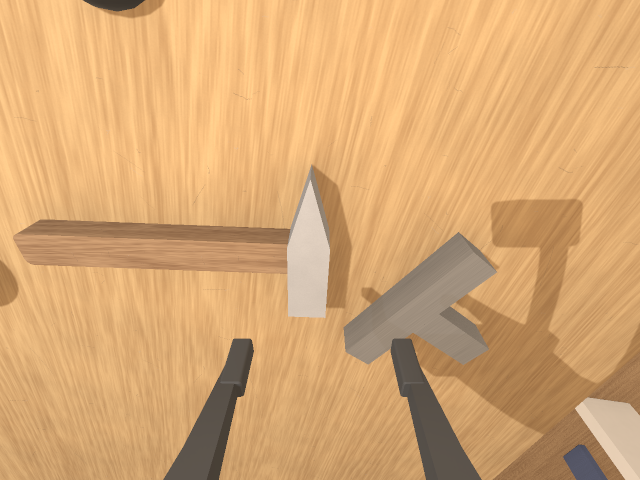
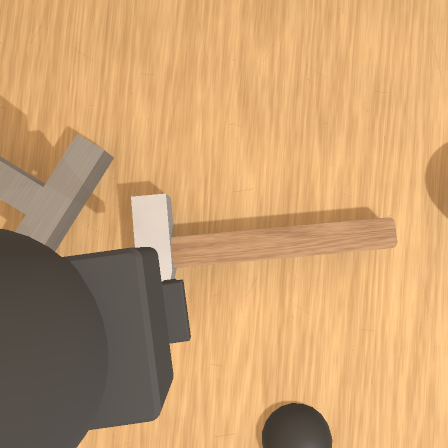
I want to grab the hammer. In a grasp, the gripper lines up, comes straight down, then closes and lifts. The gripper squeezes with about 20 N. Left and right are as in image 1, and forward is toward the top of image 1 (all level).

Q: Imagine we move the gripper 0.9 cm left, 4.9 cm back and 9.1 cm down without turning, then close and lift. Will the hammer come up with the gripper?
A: Yes.

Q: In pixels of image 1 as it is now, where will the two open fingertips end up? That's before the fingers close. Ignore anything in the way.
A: [271, 288] and [346, 288]

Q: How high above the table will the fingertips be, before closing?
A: 1.4 cm
